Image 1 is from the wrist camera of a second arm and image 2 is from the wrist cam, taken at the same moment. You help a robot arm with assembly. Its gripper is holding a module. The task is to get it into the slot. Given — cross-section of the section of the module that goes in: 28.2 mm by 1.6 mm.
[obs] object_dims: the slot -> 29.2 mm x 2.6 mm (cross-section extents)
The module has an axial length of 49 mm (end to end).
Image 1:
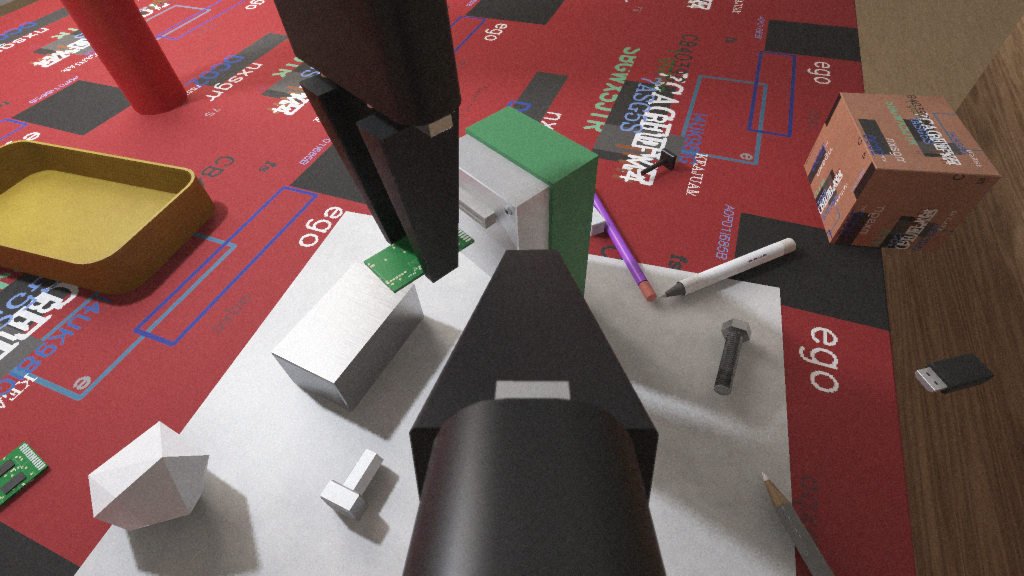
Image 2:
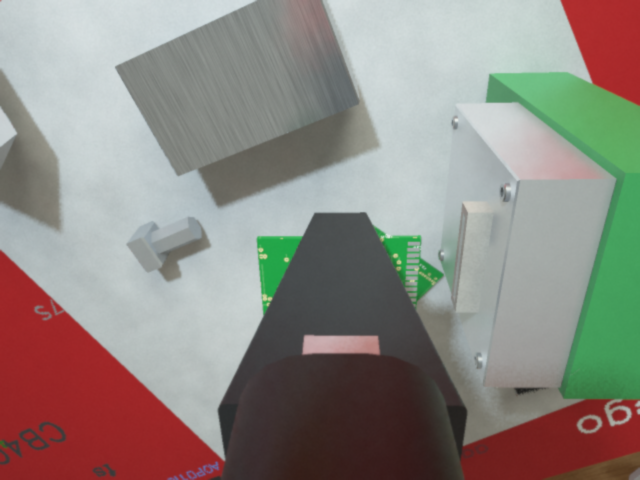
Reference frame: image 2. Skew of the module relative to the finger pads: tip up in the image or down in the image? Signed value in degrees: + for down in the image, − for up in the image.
0
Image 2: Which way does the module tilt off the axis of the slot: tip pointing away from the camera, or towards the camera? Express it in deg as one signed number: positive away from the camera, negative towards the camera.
0
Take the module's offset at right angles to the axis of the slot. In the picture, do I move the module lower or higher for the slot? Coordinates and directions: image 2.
Move it higher in the picture.
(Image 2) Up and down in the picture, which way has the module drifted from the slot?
Down
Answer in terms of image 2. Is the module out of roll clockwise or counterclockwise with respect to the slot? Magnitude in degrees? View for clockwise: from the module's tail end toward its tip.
counterclockwise, 2 degrees
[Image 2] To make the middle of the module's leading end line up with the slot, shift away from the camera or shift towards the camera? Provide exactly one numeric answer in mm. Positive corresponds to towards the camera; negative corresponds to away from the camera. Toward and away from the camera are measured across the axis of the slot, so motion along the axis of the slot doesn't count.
5.4
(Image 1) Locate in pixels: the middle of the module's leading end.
(457, 227)
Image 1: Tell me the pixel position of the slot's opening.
(465, 208)
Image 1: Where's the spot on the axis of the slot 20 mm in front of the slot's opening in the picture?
(435, 226)
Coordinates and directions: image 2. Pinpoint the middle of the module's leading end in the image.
(418, 277)
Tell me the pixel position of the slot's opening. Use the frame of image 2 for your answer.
(458, 258)
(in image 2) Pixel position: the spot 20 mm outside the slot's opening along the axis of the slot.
(391, 259)
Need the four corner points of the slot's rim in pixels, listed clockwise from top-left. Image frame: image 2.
(463, 212), (465, 216), (454, 301), (453, 296)
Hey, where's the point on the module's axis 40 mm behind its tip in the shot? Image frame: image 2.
(289, 277)
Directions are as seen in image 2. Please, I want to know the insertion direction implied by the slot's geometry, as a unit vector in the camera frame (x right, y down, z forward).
[1.00, -0.01, -0.04]
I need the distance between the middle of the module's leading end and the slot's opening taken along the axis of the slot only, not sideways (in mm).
11.2 mm
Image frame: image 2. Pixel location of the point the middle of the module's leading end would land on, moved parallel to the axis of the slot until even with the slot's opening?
(455, 277)
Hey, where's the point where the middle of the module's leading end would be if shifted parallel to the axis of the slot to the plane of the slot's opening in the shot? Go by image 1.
(474, 217)
